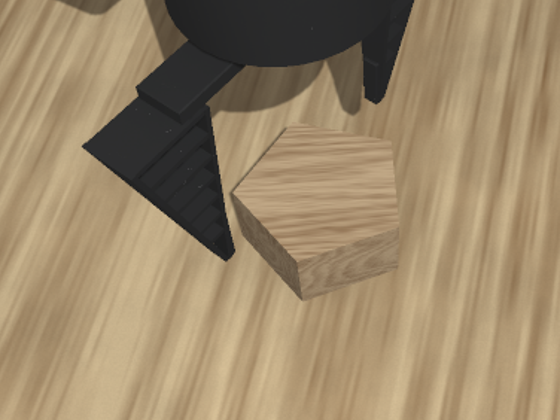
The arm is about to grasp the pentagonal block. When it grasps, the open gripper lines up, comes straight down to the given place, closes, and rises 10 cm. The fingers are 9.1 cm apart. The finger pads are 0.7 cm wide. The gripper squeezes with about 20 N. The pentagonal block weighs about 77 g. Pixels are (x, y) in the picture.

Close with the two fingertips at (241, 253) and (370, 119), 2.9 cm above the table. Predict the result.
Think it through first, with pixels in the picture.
Way in: clear.
The fingers overlap it by 0.6 cm from their tips.
Width at the pads: 6.3 cm
Once gripped, the pads press on it about 20° from head-on.
Weight: about 77 g
Center of mass: (324, 209), 0.9 cm horizontally from the middle of where it's gripped
The pads can hold that.
Answer: It's held firmly, and lifts cleanly.
